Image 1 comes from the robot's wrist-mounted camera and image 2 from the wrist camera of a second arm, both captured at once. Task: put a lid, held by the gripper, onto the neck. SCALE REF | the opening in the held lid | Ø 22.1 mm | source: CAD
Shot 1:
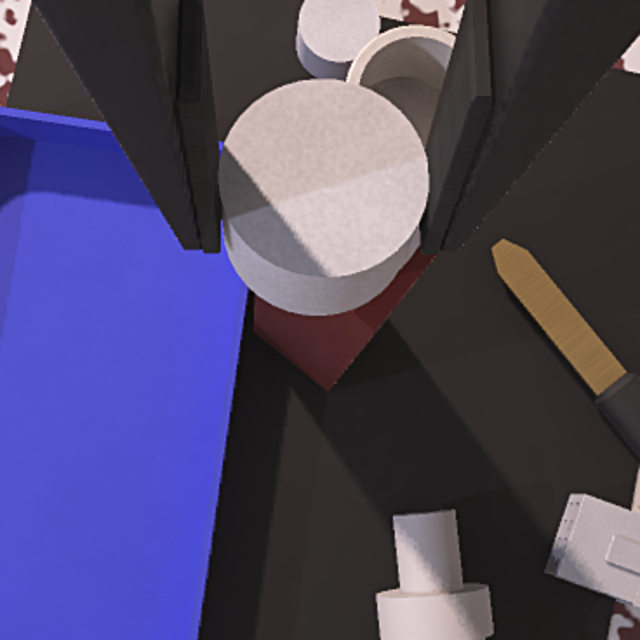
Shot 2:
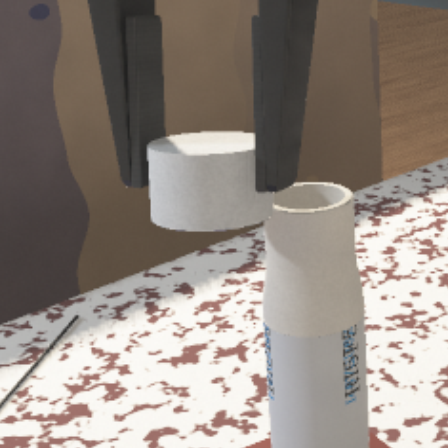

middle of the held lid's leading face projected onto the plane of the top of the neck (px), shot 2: (213, 222)
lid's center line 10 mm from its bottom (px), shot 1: (320, 197)
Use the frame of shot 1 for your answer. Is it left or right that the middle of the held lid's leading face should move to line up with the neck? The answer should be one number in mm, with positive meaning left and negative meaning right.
-7
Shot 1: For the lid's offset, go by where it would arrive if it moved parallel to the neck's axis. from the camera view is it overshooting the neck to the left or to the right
to the left
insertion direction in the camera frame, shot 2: [0.02, 0.96, 0.28]
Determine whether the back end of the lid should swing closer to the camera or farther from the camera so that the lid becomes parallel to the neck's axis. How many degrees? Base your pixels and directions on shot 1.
6 degrees closer
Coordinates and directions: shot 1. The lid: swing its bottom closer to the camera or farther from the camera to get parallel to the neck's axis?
farther
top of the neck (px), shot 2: (308, 196)
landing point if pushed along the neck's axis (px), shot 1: (315, 228)
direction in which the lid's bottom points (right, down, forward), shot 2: [0.00, 0.99, 0.17]
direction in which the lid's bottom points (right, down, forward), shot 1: [-0.01, 0.19, 0.98]
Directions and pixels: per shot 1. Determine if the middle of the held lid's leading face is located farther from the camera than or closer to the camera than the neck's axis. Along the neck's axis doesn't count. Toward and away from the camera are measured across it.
closer
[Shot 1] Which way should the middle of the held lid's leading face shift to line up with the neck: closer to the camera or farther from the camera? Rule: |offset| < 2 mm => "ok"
farther
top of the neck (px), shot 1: (418, 95)
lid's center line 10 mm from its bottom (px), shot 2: (211, 171)
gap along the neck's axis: 2 mm
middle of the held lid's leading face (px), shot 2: (213, 215)
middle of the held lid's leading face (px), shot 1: (316, 226)
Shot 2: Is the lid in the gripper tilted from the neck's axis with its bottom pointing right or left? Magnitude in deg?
2 degrees left
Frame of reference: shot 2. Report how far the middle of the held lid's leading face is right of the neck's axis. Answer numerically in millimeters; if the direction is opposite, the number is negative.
-22
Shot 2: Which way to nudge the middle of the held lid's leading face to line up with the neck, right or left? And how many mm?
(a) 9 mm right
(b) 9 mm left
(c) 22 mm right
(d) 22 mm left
c
